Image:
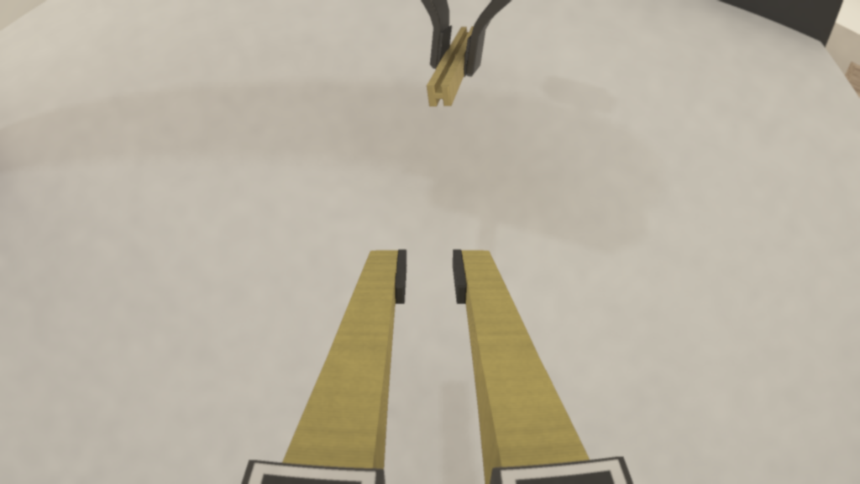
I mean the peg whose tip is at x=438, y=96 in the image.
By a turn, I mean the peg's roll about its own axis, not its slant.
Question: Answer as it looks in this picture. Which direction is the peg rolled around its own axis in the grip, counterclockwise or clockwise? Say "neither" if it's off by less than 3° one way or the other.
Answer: Counterclockwise
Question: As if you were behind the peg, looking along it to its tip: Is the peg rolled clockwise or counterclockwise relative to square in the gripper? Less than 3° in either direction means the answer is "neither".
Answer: Clockwise
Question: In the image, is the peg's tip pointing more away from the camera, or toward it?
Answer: Toward
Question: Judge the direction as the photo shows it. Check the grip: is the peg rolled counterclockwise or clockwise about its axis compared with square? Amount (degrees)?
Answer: 12° counterclockwise
